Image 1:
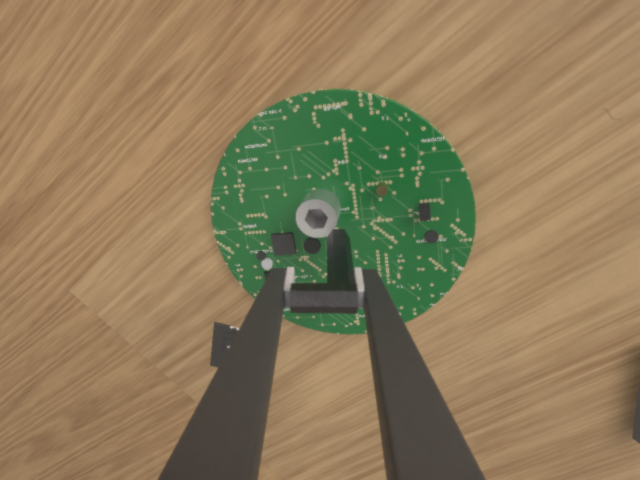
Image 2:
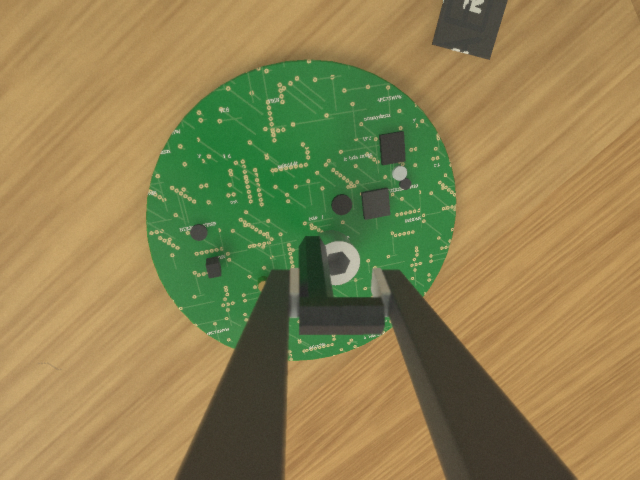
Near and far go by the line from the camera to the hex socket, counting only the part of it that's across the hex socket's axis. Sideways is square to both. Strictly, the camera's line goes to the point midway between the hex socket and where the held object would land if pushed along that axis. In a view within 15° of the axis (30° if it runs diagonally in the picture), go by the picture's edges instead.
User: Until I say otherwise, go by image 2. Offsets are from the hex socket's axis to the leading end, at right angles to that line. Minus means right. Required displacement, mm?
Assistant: -4.5 mm
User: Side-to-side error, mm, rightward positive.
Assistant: -4.5 mm
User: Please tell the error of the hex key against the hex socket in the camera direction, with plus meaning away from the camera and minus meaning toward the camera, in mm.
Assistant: -10.5 mm
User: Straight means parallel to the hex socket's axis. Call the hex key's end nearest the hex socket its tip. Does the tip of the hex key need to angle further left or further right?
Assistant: Further left
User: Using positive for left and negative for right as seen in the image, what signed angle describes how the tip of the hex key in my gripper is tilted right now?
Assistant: -8°
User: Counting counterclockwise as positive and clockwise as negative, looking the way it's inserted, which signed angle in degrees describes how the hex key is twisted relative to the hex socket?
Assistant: -9°
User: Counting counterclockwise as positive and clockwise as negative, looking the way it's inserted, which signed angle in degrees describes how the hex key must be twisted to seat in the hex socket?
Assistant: 9°
